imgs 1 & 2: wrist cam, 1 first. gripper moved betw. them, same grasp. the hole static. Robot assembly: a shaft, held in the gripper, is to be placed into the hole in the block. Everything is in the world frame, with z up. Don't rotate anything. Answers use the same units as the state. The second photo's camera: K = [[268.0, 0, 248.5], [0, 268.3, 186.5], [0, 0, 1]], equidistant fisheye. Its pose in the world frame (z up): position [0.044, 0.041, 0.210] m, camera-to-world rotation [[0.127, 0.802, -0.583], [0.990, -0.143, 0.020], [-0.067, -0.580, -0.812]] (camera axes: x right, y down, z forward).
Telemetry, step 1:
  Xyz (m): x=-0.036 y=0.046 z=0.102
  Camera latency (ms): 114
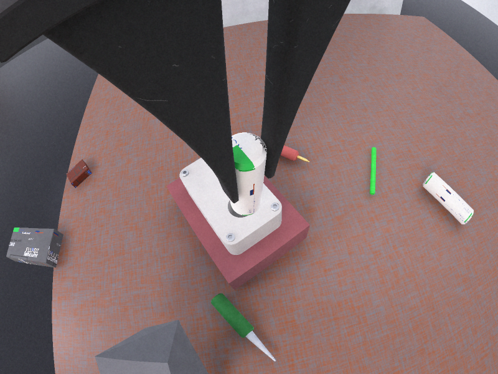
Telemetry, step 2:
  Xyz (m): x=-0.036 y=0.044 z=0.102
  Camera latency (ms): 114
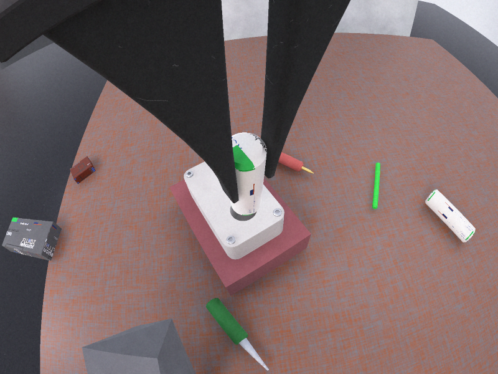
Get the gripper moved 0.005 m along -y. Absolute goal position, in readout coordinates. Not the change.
x=-0.036 y=0.039 z=0.102
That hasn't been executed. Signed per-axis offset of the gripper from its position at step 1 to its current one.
x=0.000 y=-0.002 z=0.000
